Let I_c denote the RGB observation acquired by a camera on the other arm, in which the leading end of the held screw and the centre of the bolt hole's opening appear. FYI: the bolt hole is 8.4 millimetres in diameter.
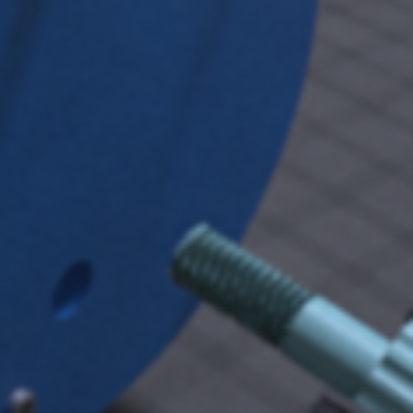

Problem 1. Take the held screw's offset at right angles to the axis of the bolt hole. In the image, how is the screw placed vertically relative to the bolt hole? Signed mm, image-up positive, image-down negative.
+10.5 mm
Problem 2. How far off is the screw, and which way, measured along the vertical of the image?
10.5 mm toward the top
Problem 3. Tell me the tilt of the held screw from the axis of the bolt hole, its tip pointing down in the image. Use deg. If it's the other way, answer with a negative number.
-5
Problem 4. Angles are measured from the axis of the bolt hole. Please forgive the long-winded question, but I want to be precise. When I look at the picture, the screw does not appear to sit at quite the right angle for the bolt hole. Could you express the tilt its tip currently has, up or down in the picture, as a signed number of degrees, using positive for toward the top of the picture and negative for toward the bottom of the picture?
+5°
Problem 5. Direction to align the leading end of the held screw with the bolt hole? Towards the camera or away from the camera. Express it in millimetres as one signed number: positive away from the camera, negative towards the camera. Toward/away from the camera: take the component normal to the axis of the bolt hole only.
9.2
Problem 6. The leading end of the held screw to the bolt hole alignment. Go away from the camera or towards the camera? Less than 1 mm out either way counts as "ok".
away
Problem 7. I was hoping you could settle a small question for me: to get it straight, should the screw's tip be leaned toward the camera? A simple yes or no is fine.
No
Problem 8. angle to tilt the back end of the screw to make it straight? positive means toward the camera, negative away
+3°
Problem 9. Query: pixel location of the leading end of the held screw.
(188, 253)
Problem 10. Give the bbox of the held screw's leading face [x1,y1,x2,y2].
[167, 225, 207, 281]
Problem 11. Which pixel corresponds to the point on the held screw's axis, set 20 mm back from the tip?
(328, 344)
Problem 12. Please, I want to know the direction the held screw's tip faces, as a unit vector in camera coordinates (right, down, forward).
[-0.73, -0.55, 0.40]
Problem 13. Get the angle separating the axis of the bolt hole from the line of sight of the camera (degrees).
62°
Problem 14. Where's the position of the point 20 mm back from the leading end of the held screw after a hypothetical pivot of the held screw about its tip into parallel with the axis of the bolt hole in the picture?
(333, 330)
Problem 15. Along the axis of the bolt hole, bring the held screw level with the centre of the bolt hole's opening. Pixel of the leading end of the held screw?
(80, 198)
